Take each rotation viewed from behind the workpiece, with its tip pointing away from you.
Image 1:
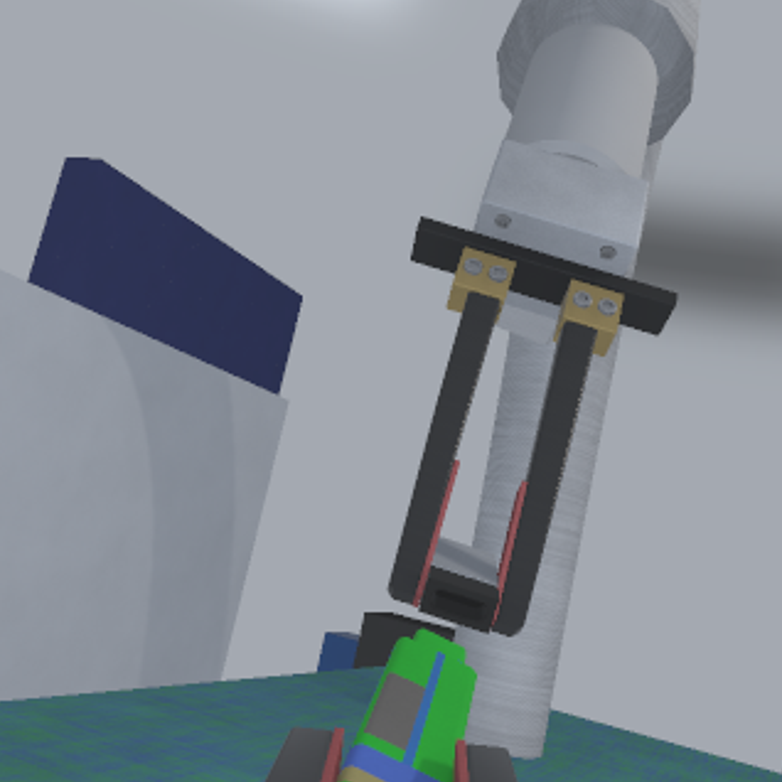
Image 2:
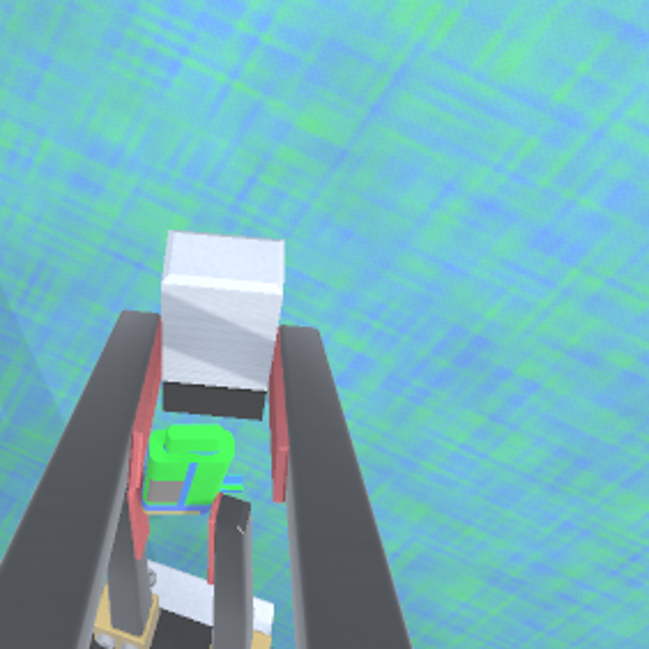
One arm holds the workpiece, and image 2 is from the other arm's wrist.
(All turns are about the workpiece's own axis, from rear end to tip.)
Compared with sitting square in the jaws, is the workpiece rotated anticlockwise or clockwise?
clockwise

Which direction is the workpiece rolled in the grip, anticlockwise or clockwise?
clockwise
